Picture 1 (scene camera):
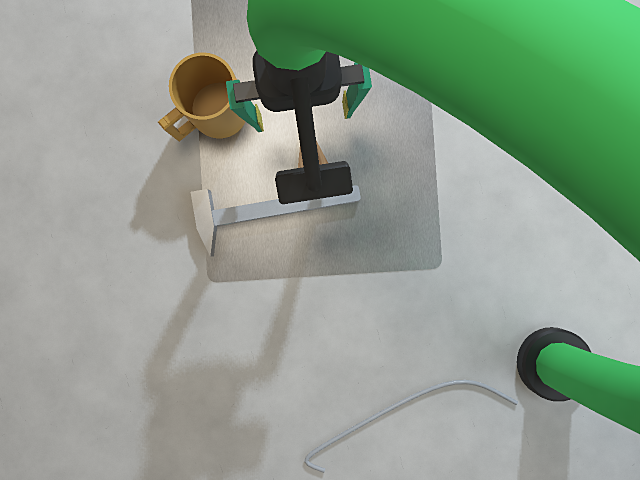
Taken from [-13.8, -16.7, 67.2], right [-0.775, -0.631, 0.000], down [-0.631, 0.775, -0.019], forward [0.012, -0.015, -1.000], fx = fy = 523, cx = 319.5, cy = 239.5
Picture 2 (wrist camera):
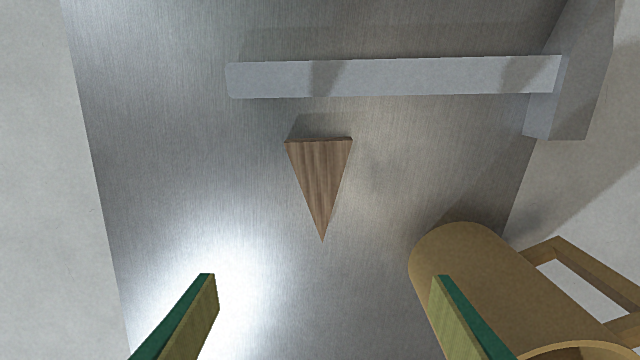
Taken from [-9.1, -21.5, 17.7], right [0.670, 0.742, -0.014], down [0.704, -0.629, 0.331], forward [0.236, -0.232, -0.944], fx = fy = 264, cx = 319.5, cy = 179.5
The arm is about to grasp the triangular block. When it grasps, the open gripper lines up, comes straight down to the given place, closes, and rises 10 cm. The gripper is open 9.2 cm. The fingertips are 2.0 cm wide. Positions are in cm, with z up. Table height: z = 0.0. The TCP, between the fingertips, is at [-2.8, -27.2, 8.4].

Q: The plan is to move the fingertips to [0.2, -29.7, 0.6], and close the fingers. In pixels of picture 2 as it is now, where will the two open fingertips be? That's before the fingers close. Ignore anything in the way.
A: [265, 258] and [385, 259]

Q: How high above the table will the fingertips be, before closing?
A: 0.6 cm

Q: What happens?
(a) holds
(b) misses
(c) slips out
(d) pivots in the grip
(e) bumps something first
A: b

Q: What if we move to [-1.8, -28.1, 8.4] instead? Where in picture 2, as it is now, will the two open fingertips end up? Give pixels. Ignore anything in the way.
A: [221, 315] and [424, 318]

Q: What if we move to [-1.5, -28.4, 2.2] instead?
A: [255, 245] and [391, 246]

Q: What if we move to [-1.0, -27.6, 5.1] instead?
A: [258, 272] and [418, 274]

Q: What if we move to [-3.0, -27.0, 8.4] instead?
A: [219, 287] and [431, 289]

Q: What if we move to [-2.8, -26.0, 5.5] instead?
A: [253, 239] and [426, 240]

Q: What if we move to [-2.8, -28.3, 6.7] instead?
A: [216, 278] and [396, 280]

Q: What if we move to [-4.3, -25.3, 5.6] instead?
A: [241, 214] and [423, 216]

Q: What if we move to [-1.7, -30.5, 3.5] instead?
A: [227, 273] and [367, 274]
